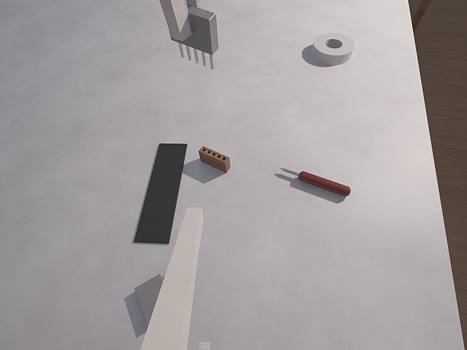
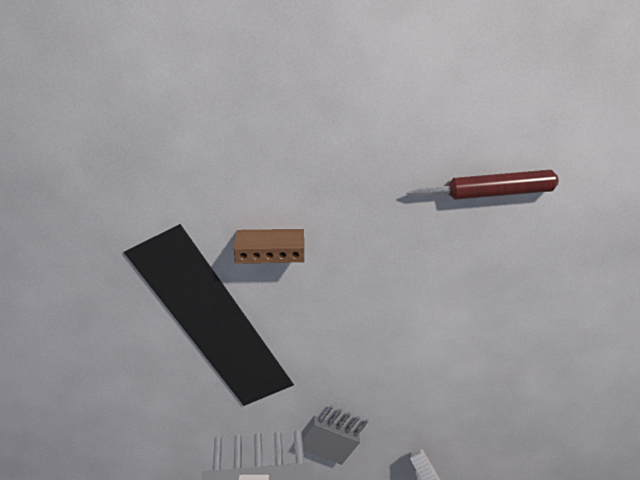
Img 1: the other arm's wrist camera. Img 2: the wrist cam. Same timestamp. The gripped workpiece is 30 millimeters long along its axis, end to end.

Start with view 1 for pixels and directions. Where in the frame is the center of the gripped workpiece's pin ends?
[197, 62]
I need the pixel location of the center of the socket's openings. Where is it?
[213, 154]
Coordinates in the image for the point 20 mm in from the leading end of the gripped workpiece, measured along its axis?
[192, 29]
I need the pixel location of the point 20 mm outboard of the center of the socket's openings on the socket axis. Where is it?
[211, 139]
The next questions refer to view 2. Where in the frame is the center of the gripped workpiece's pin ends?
[258, 435]
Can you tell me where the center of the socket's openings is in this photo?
[269, 255]
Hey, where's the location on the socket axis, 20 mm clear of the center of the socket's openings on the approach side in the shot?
[267, 283]
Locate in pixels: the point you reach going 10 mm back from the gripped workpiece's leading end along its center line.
[258, 469]
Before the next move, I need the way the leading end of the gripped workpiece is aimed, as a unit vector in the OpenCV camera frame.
[-0.10, -0.53, 0.84]
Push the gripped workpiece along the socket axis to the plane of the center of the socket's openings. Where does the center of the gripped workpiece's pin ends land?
[271, 258]
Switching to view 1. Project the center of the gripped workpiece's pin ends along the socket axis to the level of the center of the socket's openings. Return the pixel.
[213, 155]
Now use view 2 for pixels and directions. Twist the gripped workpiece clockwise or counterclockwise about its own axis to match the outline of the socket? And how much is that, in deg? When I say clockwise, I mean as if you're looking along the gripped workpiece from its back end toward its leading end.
0 degrees
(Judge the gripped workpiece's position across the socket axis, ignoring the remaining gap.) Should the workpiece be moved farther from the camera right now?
No
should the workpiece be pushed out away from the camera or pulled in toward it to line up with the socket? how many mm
pulled in toward the camera, 1.3 mm
